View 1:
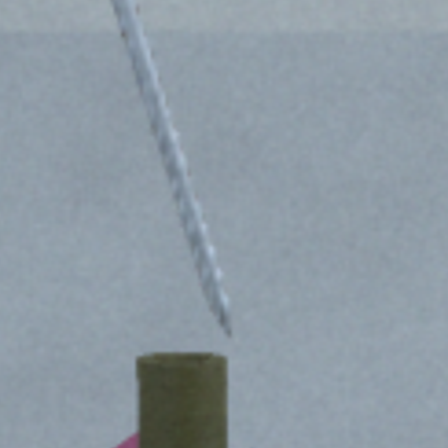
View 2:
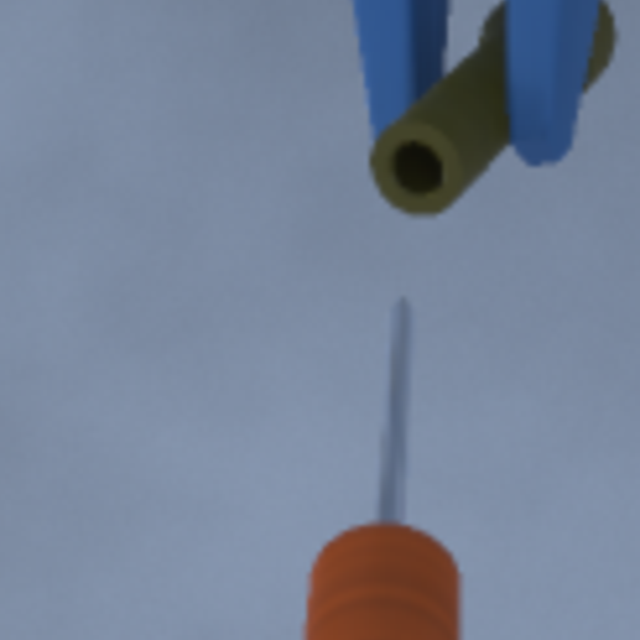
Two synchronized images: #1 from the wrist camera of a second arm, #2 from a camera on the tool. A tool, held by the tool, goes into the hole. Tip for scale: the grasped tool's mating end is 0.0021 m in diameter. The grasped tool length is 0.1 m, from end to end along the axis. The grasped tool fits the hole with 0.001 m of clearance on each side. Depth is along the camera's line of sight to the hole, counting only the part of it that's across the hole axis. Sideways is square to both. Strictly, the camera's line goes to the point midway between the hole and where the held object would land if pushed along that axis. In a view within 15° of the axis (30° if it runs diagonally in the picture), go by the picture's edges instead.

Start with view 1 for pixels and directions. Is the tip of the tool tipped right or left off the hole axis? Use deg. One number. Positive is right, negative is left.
17
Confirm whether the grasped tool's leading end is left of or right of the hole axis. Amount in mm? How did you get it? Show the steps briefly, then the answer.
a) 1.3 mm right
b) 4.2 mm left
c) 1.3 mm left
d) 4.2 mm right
Tip at (229, 336), hole at (181, 358)
Gap along the axis ≈ 0.5 mm
Pushed straight in, it lands at (229, 342)
Its miss has a component of 47.9 px right
Scale that way ≈ 11.52 px/mm
Offset = 47.9 / 11.52 = 4.2 mm
=> d
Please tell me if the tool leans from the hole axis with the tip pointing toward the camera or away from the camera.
Toward
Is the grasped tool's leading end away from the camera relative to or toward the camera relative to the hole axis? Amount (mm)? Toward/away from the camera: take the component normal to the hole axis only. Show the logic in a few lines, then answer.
View 1: tip at (229, 336), hole at (181, 358)
View 2: tip at (402, 296), hole at (416, 169)
Let g be the gap along the axis, d the offset away from view 1's camera, and s the offset to the right in view 1
s ≈ 4.2 mm
In view 1 it looks 1.9 mm out along the axis: 0.99 g + 0.15 d = 1.9
In view 2 it looks 6.4 mm across the axis (down is positive): 0.88 d - 0.48 s = 6.4
Solving: g = 0.5 mm, d = 9.6 mm
=> Away, 9.6 mm
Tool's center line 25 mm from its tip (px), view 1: (144, 68)
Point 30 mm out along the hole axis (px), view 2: (254, 325)
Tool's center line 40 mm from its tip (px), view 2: (385, 590)
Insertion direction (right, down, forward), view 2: [0.32, -0.54, 0.78]
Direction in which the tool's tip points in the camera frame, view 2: [-0.01, -0.63, 0.77]
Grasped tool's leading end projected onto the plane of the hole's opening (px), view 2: (405, 293)
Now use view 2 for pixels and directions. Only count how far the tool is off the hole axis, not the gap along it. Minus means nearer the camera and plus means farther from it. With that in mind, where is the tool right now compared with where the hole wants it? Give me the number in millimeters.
+8.5 mm
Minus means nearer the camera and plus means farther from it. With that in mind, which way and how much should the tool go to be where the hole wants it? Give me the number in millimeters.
-8.5 mm
